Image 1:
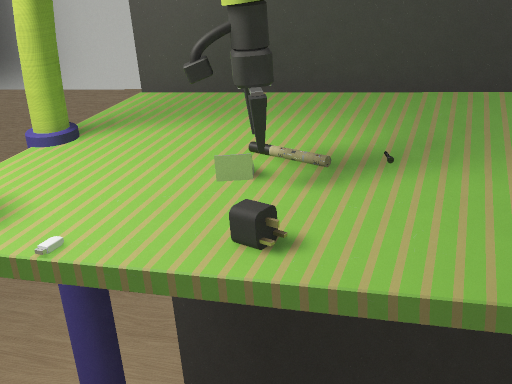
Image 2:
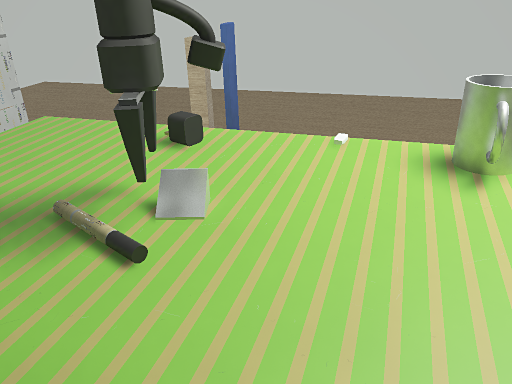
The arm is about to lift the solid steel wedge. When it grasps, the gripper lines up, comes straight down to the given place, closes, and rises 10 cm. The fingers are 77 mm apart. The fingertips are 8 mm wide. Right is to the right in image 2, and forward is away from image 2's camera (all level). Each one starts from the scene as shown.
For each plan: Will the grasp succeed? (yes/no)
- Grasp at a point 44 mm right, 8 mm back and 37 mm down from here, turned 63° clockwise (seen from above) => no
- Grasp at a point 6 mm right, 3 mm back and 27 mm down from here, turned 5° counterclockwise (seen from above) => no
